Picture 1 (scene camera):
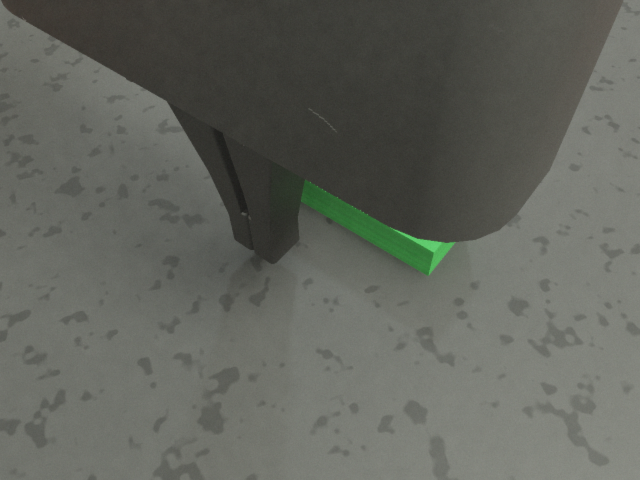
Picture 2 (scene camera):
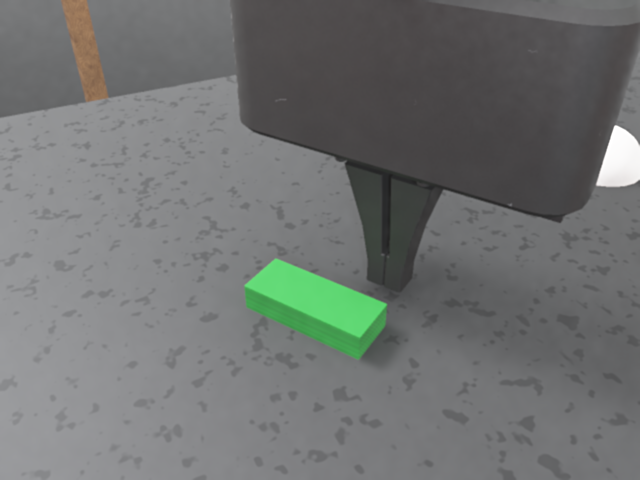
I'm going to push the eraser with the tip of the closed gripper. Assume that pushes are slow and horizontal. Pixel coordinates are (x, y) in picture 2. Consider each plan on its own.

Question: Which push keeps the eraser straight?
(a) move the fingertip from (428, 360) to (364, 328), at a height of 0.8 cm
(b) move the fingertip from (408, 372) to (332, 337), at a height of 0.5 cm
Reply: (a)

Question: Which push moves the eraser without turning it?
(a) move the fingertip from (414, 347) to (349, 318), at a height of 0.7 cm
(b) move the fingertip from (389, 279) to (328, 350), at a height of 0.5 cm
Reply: (a)

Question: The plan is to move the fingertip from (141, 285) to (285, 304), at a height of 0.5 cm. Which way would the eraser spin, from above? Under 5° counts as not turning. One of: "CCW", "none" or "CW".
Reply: none

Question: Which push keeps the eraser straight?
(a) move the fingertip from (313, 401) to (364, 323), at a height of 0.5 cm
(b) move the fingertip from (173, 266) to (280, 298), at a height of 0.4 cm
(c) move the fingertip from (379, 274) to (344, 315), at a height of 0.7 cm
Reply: (b)

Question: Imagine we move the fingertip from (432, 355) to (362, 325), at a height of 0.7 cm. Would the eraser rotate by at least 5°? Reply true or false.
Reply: false

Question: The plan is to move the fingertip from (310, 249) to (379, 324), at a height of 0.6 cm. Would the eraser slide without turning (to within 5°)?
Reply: No
